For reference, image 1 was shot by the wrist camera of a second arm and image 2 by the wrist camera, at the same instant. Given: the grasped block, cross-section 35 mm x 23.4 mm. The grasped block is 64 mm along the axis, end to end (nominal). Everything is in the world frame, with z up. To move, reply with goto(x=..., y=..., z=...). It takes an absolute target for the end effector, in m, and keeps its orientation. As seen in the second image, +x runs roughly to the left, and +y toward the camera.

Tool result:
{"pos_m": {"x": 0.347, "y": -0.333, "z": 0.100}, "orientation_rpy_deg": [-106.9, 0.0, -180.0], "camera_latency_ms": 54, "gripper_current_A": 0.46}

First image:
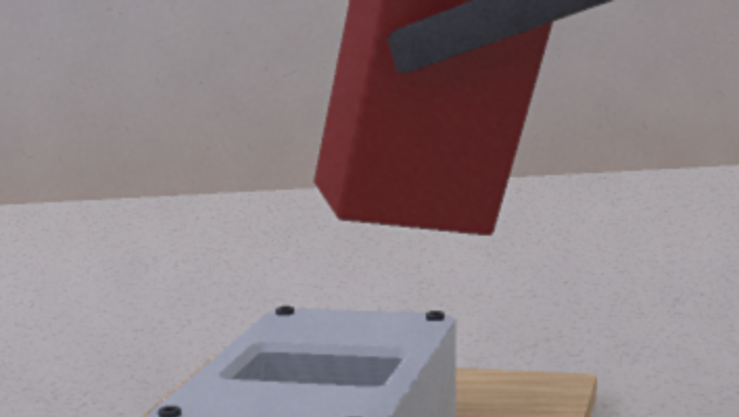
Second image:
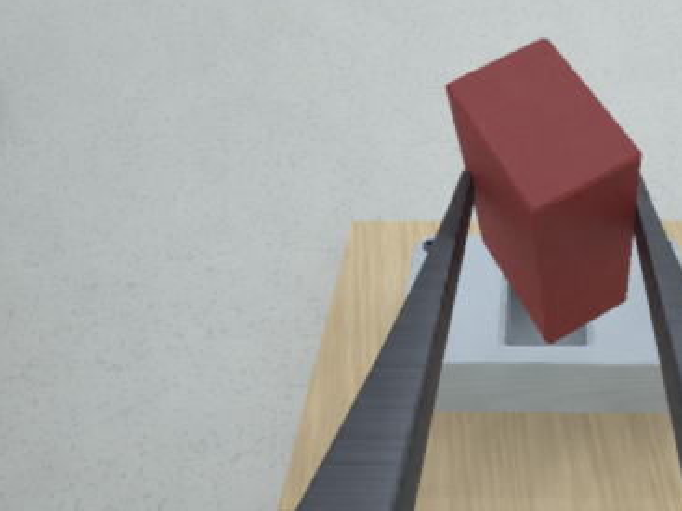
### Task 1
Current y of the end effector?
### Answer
-0.333 m
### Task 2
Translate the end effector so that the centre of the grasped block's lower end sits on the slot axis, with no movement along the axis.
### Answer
goto(x=0.349, y=-0.353, z=0.100)
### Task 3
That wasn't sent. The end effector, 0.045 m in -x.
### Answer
goto(x=0.302, y=-0.333, z=0.100)
